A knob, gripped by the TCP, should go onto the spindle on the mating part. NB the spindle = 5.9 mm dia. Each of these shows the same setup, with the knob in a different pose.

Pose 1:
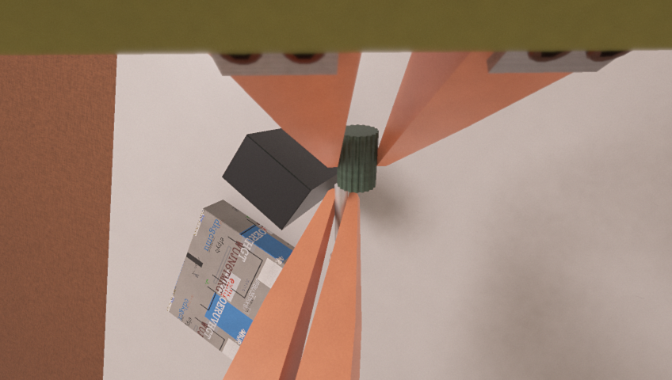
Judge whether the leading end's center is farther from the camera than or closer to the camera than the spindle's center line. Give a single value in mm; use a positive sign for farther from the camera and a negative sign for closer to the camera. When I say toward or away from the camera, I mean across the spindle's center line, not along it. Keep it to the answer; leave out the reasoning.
-5
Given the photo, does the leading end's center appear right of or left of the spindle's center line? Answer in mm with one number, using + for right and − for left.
6
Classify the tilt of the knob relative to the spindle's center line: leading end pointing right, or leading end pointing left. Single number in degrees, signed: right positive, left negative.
0

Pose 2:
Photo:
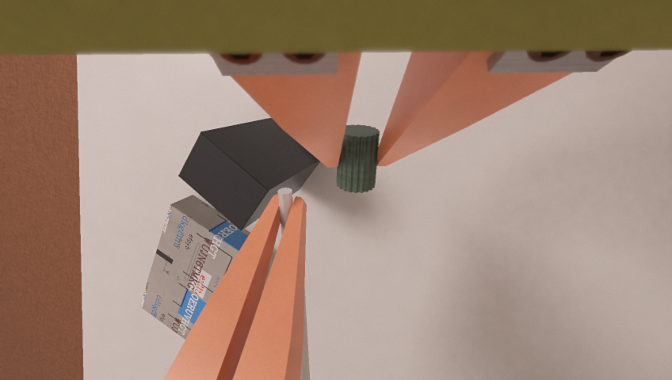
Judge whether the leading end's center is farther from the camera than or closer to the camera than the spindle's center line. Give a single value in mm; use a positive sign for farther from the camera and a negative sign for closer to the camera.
2
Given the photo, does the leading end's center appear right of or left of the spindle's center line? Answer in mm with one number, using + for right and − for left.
30
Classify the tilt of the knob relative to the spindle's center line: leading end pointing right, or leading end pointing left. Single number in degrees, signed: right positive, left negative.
-1

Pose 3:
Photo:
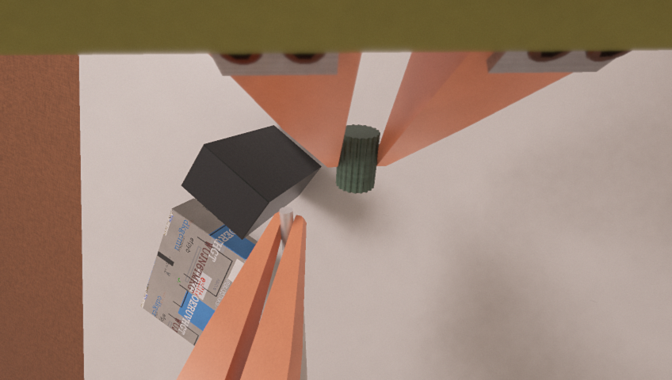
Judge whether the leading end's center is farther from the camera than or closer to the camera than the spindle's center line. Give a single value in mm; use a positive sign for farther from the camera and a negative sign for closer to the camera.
0
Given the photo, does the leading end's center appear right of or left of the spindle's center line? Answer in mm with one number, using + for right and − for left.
30
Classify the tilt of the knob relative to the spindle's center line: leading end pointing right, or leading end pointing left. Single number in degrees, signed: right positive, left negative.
-2

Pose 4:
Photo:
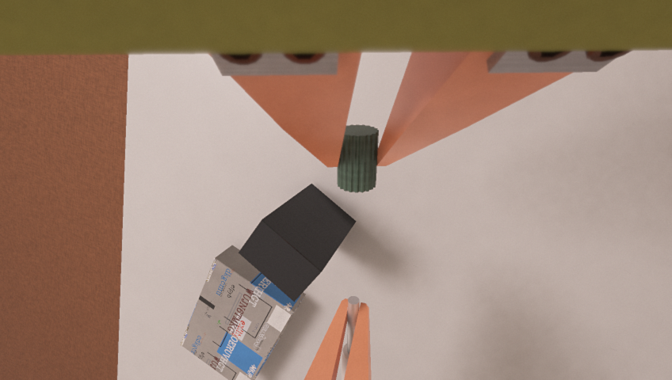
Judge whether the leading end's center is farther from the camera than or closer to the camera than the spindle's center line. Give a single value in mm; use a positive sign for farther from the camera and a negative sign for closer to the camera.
0
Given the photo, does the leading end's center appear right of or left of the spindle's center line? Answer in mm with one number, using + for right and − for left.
0
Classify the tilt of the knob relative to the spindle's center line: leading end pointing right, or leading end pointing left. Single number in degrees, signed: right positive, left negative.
0

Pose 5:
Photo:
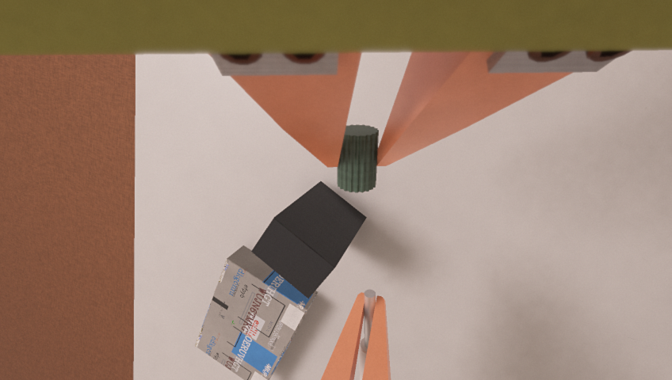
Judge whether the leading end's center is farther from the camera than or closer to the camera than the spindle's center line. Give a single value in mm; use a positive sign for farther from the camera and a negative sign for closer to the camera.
-2
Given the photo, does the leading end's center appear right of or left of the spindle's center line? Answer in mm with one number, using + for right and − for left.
-6
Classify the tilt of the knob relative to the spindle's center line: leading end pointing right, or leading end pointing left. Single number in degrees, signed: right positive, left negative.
-2

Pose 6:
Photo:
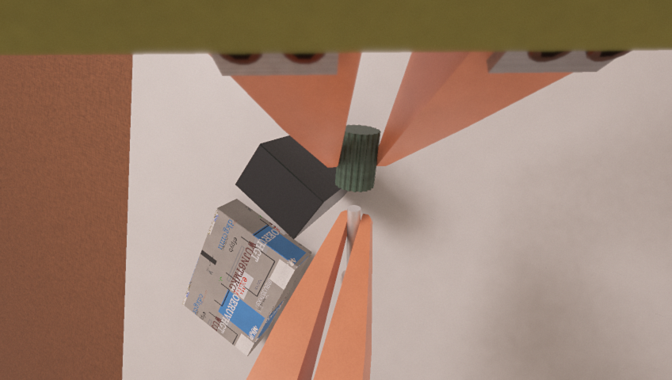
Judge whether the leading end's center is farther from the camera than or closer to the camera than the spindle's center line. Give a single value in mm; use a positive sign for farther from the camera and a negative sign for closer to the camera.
1
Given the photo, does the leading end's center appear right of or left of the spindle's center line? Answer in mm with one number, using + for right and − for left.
0
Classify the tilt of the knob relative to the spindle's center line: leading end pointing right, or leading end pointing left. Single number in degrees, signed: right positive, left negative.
-4

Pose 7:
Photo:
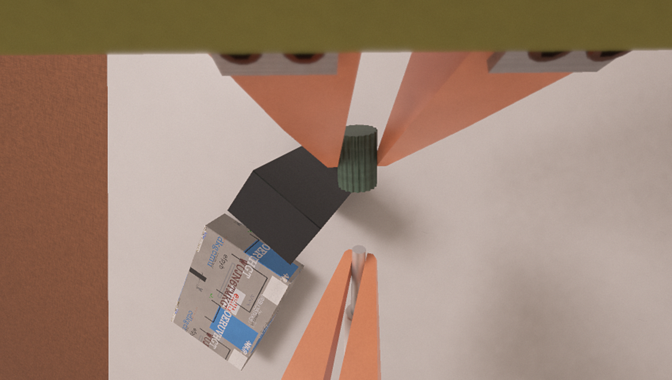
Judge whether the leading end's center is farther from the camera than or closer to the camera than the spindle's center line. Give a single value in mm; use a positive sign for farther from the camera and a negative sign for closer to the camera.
12
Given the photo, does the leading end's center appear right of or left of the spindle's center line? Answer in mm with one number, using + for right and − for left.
-1
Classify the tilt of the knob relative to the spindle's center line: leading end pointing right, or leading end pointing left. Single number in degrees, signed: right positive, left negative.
3

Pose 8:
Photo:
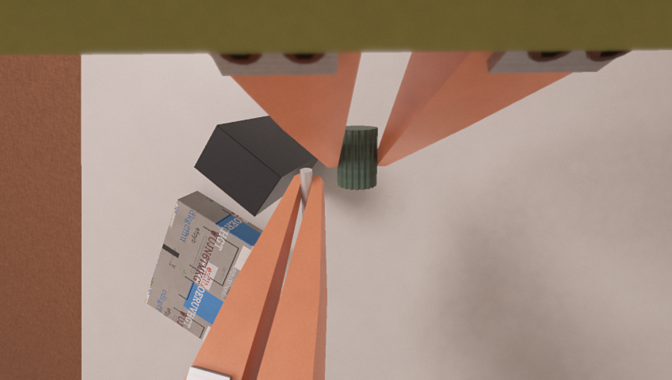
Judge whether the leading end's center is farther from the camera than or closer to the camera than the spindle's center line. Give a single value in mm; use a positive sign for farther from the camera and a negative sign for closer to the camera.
-20
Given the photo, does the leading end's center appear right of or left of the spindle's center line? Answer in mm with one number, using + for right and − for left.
22
